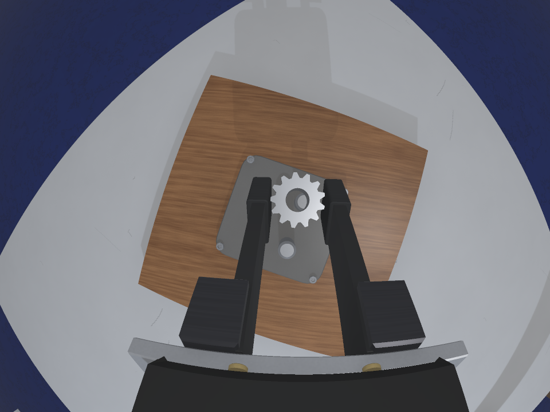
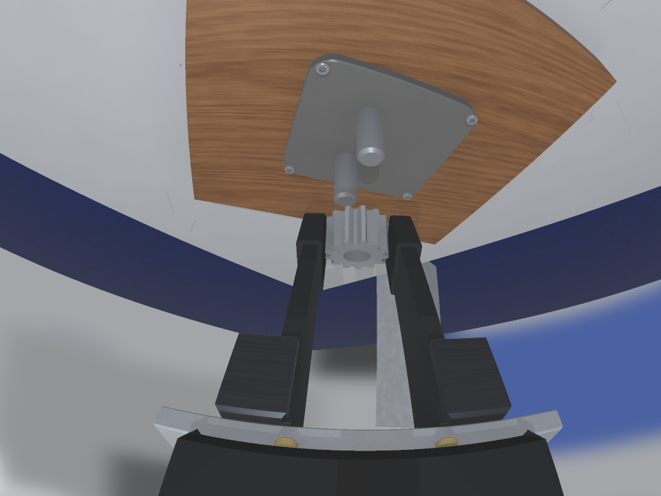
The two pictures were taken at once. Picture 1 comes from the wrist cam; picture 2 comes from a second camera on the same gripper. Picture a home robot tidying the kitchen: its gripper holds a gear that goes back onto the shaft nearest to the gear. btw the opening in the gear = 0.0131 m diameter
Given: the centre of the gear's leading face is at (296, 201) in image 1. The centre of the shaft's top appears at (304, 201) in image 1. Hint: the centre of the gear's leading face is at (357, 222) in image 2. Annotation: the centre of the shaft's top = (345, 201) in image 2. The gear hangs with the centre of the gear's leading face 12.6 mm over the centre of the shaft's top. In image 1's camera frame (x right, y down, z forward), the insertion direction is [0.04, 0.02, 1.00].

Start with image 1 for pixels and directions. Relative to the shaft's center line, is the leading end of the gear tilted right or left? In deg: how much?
0 degrees
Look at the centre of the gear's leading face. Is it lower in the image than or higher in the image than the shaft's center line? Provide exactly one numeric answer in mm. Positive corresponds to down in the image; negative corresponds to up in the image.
0.1
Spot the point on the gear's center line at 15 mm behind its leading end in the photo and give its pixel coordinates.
(297, 200)
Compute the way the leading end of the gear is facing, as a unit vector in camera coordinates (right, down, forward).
[0.04, 0.02, 1.00]
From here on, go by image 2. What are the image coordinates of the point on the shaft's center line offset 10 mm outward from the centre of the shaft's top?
(345, 218)
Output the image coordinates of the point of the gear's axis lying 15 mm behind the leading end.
(357, 249)
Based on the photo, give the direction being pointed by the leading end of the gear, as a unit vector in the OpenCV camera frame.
[0.04, -0.89, 0.45]
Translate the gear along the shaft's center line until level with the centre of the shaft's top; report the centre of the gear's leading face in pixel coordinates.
(357, 201)
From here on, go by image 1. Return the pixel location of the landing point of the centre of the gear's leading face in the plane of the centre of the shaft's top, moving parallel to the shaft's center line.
(295, 201)
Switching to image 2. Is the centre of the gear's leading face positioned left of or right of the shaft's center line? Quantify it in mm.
right, 6.0 mm
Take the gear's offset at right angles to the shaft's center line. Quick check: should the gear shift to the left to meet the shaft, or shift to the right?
It should shift to the left.
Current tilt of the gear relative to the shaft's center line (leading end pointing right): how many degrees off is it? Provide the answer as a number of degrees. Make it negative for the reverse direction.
0
